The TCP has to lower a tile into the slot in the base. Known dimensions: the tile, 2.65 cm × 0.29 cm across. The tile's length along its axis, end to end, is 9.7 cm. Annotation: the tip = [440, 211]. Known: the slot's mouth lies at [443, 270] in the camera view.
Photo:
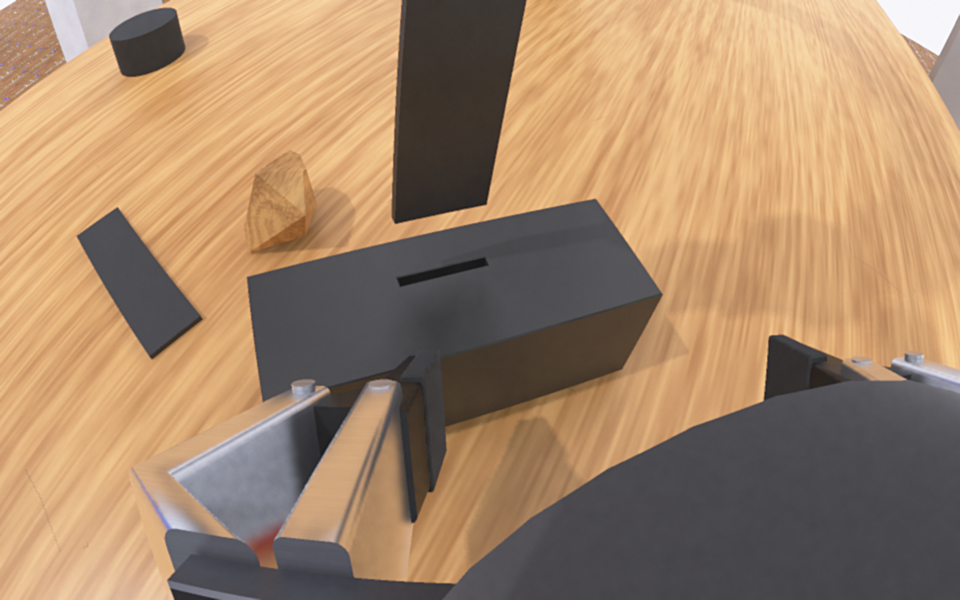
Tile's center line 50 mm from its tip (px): [461, 37]
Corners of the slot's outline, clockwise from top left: [397, 277], [485, 256], [489, 264], [400, 286]
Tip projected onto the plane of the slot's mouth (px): [439, 259]
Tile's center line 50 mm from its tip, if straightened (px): [444, 39]

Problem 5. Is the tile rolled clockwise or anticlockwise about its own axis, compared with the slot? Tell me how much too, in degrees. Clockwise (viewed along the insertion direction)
Anticlockwise, 4 deg

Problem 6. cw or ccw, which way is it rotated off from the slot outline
ccw

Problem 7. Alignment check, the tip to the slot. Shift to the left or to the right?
Right

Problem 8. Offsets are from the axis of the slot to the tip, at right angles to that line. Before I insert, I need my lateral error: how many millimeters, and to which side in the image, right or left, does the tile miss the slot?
1.3 mm, left

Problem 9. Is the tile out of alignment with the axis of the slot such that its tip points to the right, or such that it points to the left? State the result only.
Left

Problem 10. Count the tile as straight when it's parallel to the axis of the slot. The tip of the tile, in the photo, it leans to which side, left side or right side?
left

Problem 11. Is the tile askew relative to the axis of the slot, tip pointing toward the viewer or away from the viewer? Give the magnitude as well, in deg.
Toward, 2 deg

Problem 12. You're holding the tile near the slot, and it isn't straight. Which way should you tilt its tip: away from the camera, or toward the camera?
away

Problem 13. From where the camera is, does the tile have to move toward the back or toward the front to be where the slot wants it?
front

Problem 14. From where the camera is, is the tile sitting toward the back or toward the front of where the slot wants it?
back
